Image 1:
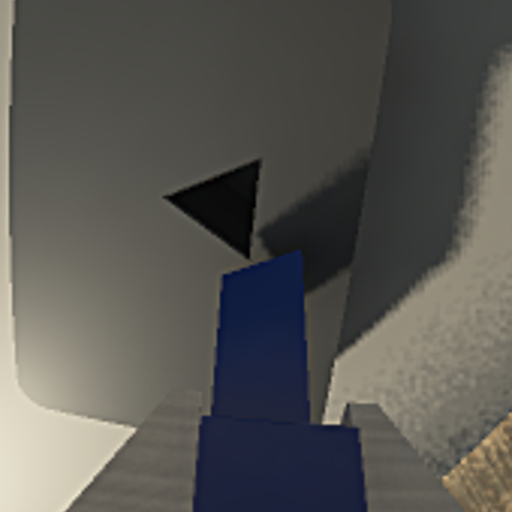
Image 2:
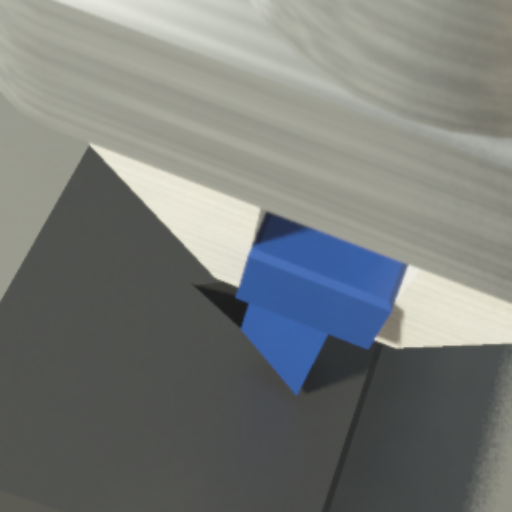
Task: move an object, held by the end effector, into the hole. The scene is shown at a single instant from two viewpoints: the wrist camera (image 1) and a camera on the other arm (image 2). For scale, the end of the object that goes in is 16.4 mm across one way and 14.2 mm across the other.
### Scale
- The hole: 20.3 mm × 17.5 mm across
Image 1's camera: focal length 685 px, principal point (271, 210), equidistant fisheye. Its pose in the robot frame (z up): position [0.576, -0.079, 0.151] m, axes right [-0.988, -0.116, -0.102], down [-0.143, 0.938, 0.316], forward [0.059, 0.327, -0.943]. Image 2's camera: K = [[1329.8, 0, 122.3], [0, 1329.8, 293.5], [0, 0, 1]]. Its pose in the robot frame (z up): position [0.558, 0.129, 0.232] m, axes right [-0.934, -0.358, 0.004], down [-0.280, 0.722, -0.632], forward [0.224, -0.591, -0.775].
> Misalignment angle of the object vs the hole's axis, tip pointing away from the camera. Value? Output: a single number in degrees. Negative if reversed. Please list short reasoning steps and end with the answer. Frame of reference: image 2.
If it were straight, the object would be seen about 37° from end-on
It's seen about 20° from end-on
Its back end leans 37 - 20 = 17° nearer to the camera, so its tip points further from the camera
So: 17
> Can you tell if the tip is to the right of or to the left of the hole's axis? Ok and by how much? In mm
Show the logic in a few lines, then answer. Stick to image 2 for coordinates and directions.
Tip at (286, 349), hole at (250, 300)
Gap along the axis ≈ 3.4 mm
Pushed straight in, it lands at (285, 360)
Its miss has a component of 43.3 px to the right
Scale that way ≈ 5.15 px/mm
Offset = 43.3 / 5.15 = 8.4 mm
So: 8.4 mm right
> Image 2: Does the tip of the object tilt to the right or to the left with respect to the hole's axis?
left
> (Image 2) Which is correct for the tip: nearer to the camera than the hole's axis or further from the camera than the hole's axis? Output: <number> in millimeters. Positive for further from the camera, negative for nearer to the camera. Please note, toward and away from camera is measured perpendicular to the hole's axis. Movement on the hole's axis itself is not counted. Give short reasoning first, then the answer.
Image 2: tip at (286, 349), hole at (250, 300)
Image 1: tip at (270, 275), hole at (224, 205)
Let g be the gap along the axis, d the offset away from image 2's camera, and s the offset to the right in image 2
s ≈ 8.4 mm
In image 2 it looks -8.4 mm out along the axis: 0.63 g + 0.77 d - 0.02 s = -8.4
In image 1 it looks 7.8 mm out along the axis: 0.35 g - 0.8 d - 0.49 s = 7.8
Solving: g = 3.3 mm, d = -13.4 mm
So: -13.4
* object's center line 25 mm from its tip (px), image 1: (270, 374)
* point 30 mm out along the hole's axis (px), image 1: (192, 266)
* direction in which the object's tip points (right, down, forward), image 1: [0.00, -0.59, 0.81]
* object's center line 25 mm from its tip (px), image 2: (307, 303)
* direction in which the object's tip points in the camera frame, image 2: [-0.02, 0.36, 0.93]
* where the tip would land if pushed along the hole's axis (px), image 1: (272, 268)
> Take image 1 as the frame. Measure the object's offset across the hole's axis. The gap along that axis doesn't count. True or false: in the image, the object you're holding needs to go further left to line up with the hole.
True
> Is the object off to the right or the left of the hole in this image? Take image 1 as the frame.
The right
